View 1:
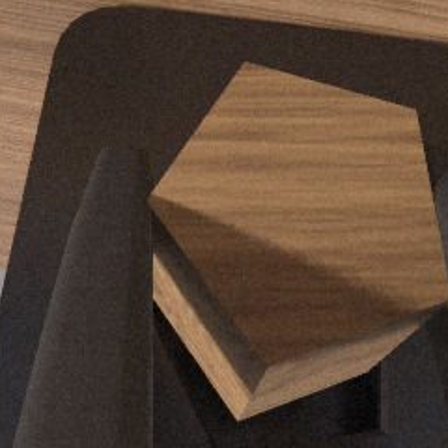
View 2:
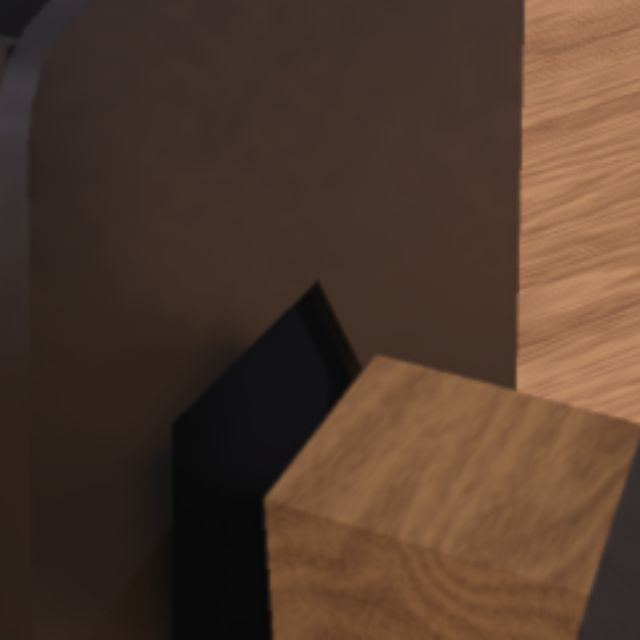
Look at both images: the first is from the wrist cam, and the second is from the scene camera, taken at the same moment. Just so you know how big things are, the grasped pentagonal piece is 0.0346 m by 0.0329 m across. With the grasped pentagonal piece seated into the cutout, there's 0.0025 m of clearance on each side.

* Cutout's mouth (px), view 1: [276, 324]
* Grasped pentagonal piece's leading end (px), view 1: [265, 297]
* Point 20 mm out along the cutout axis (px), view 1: [288, 301]
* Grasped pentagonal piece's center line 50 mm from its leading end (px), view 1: [302, 203]
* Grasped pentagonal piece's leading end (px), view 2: [353, 532]
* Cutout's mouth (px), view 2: [277, 499]
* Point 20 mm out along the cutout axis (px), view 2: [454, 547]
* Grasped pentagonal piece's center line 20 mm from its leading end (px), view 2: [534, 586]
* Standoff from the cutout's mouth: 7.3 mm
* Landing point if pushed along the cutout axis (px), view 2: [291, 515]
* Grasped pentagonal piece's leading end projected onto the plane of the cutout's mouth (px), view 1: [262, 306]

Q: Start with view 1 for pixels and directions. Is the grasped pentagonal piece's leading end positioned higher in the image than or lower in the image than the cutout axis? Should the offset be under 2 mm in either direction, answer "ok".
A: Higher

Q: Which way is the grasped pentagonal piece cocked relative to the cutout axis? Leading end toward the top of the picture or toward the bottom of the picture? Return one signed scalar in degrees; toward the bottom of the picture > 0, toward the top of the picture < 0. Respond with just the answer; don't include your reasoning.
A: 1

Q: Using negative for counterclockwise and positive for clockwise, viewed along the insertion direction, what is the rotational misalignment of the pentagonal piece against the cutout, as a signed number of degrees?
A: -8°

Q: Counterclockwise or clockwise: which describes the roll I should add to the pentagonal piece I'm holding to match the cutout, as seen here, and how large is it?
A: Clockwise, 8°.

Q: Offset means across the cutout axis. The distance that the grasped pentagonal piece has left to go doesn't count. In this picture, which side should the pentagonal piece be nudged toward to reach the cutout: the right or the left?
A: It should be nudged toward the right.

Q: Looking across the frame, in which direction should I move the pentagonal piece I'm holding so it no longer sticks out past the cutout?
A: To the right.

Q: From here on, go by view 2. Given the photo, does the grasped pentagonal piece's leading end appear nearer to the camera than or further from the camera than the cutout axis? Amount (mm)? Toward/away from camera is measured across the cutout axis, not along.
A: Further, 3.3 mm

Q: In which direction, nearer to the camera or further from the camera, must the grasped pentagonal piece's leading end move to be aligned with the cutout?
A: Nearer
